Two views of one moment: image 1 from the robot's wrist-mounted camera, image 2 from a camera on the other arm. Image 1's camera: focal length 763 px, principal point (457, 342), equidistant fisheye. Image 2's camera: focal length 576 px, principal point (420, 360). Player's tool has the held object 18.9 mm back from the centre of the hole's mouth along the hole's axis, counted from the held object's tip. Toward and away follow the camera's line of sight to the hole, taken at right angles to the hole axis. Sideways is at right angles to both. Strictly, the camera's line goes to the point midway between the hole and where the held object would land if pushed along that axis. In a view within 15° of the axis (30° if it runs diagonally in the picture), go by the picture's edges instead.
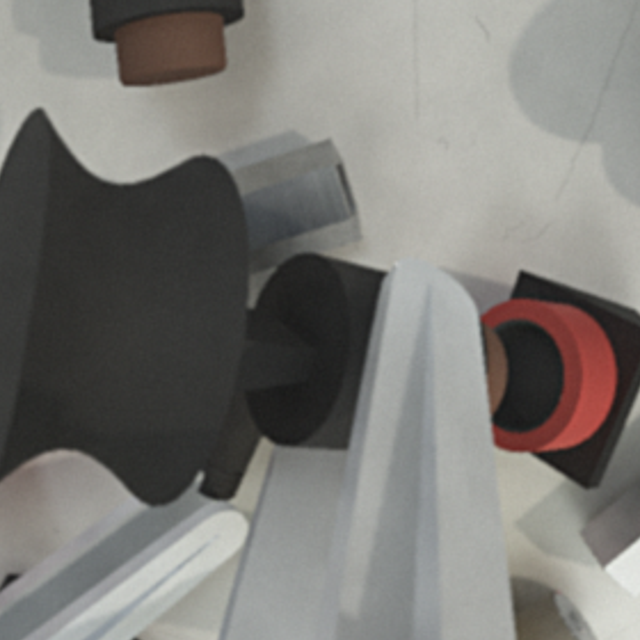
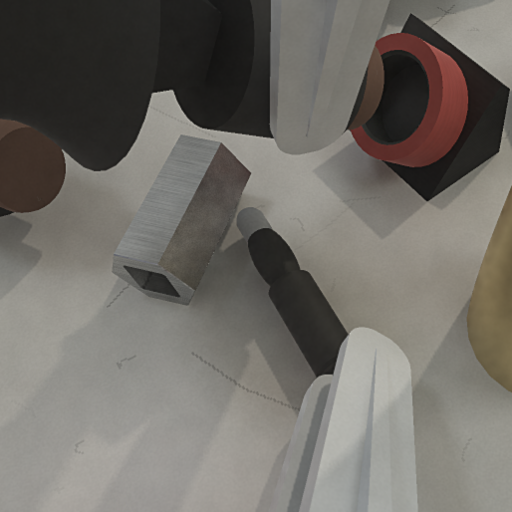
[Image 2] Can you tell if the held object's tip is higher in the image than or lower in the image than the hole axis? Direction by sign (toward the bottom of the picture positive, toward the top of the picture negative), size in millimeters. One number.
0
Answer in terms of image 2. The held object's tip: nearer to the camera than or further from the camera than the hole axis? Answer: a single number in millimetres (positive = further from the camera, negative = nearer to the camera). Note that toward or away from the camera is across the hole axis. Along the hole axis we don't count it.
0
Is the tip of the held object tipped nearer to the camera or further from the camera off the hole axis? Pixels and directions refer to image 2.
Nearer
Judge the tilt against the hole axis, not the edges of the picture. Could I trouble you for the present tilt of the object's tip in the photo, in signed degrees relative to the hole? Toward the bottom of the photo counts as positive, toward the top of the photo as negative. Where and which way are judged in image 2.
-5°
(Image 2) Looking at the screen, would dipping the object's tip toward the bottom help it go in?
Yes
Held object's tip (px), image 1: (465, 375)
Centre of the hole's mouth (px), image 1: (516, 376)
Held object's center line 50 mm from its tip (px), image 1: (269, 345)
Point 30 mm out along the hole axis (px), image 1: (431, 375)
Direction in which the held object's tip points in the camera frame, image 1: [0.70, 0.14, 0.70]
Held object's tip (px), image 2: (352, 82)
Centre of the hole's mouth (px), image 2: (391, 98)
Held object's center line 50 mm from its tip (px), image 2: (187, 39)
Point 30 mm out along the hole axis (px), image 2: (326, 72)
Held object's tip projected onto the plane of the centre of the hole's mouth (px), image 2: (391, 98)
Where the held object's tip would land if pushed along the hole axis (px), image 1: (516, 376)
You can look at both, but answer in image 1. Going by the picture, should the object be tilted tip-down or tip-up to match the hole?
tip-up
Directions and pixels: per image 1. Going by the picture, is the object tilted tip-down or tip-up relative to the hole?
tip-down
